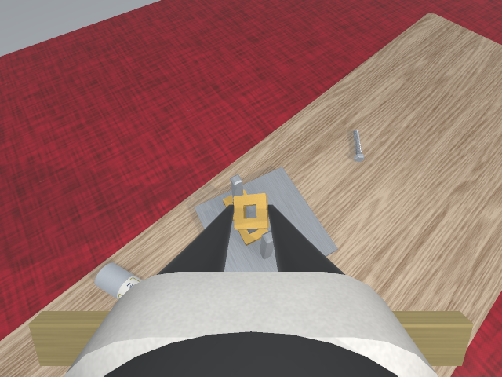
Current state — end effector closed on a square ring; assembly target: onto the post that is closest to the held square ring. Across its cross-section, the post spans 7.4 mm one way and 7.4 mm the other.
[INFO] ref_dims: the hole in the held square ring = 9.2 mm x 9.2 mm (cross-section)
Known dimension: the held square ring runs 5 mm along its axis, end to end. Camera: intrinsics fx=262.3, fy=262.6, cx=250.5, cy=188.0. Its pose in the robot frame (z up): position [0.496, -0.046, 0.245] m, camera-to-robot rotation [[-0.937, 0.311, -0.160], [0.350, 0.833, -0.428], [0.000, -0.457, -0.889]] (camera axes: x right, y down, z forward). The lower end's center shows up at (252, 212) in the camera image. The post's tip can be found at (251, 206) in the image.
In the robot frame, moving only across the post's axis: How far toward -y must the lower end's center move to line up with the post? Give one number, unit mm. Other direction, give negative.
7.4
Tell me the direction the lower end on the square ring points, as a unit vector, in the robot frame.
[-0.37, -0.14, -0.92]
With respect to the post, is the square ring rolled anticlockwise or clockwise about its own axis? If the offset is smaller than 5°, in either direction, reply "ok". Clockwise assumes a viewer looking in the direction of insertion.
clockwise
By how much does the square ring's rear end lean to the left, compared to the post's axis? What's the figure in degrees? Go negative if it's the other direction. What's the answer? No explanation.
17
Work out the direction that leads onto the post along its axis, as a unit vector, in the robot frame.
[0.00, 0.00, -1.00]
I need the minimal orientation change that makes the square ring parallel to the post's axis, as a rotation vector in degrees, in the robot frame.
[8, -22, 0]
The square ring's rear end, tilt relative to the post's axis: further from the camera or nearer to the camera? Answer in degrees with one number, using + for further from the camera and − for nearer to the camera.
-16
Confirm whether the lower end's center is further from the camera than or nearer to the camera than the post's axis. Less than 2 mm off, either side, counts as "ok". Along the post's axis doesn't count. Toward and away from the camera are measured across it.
nearer
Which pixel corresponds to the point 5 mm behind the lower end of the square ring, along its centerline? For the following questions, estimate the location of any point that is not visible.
(249, 211)
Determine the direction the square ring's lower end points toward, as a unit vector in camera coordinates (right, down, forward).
[0.30, 0.19, 0.93]
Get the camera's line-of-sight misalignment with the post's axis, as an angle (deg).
23
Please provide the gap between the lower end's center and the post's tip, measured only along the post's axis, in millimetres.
7.2
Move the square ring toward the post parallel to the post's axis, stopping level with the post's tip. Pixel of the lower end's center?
(252, 216)
